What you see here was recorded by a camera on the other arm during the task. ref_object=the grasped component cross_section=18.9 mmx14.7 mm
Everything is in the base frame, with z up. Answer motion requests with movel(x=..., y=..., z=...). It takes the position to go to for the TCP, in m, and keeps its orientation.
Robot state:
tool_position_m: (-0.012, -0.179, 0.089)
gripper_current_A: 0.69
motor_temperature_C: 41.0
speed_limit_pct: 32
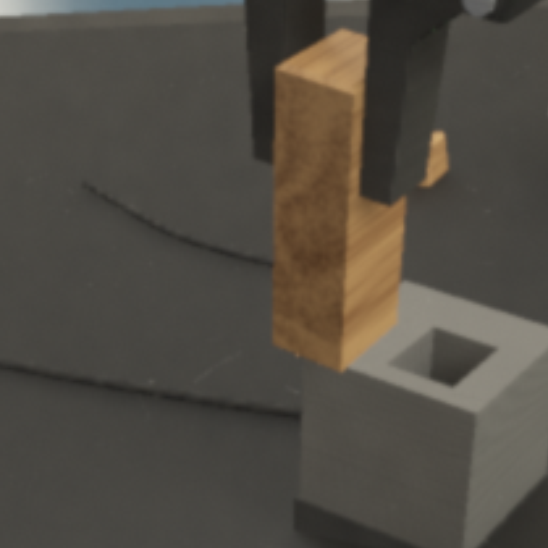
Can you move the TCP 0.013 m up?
movel(x=-0.012, y=-0.179, z=0.102)
